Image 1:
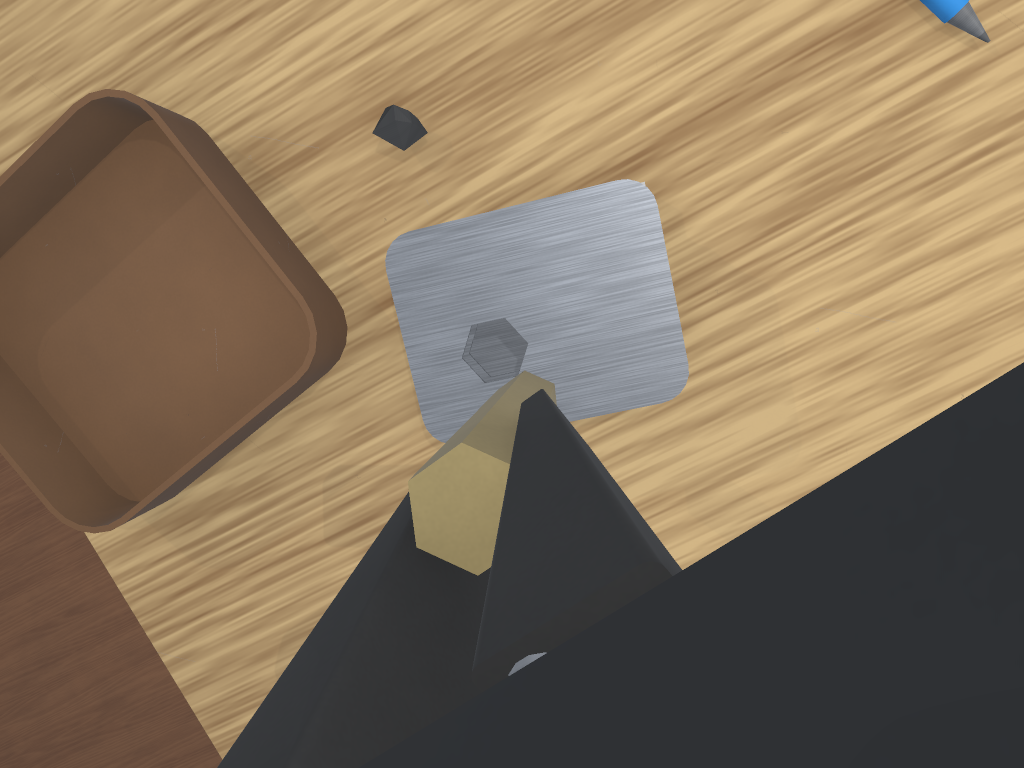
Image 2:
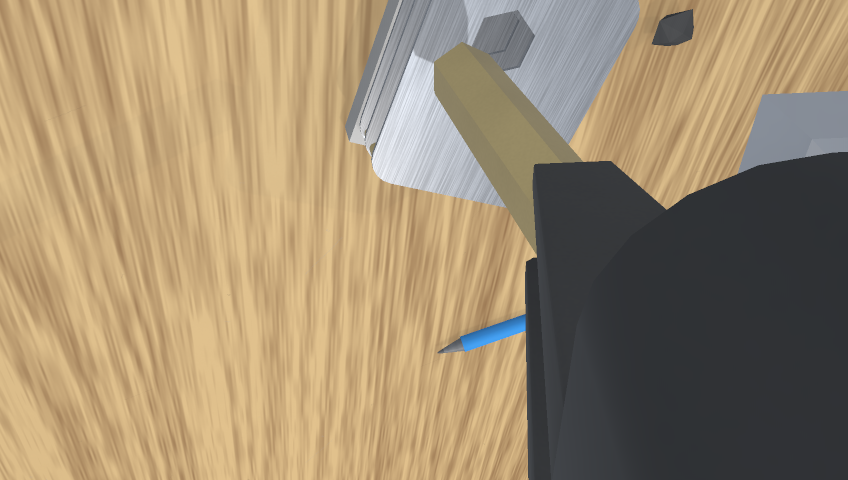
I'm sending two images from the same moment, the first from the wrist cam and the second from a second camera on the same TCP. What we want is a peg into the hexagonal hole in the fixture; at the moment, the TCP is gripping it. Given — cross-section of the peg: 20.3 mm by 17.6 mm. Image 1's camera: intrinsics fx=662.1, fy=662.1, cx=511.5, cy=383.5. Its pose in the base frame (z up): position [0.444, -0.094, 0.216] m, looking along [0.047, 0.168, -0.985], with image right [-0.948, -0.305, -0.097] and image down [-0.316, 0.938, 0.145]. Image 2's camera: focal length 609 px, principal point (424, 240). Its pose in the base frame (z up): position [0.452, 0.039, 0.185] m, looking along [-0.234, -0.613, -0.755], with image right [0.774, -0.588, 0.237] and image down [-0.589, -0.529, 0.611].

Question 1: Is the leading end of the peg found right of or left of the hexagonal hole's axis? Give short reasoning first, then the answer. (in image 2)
Tip at (461, 73), hexagonal hole at (502, 43)
Gap along the axis ≈ 16.1 mm
Pushed straight in, it lands at (447, 53)
Its miss has a component of 55.0 px left
Scale that way ≈ 2.9 px/mm
Offset = 55.0 / 2.9 = 19.0 mm
=> Left
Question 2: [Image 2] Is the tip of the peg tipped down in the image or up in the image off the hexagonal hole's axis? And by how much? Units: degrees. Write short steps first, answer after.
Tip at (461, 73)
50 mm back along its center line: (523, 157)
If it were straight, that would be at (518, 155)
The difference has a component of 2.0 px down in the image
At about 3.51 px/mm, that's 2.0 / 3.51 = 0.6 mm
Its back end leans asin(0.6 / 50) = 1° that way, so its tip points up in the image
=> Up, 1 degree
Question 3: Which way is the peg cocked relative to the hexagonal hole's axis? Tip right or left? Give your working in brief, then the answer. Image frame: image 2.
Tip at (461, 73)
50 mm back along its center line: (523, 157)
If it were straight, that would be at (518, 155)
The difference has a component of 5.1 px right
At about 3.84 px/mm, that's 5.1 / 3.84 = 1.3 mm
Its back end leans asin(1.3 / 50) = 1° that way, so its tip points left
=> Left
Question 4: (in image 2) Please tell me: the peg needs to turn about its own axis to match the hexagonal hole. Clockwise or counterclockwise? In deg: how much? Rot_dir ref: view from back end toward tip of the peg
Clockwise, 24 degrees
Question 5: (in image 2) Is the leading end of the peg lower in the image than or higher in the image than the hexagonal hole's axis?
Lower
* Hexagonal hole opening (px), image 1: (494, 350)
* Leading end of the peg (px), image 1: (528, 402)
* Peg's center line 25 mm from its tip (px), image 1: (520, 416)
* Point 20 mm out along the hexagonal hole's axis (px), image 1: (486, 357)
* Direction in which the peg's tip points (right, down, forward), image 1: [0.10, -0.12, 0.99]
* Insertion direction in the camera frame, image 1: [0.10, -0.15, 0.98]
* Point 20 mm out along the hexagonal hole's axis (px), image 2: (524, 67)
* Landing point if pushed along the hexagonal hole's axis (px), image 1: (531, 394)
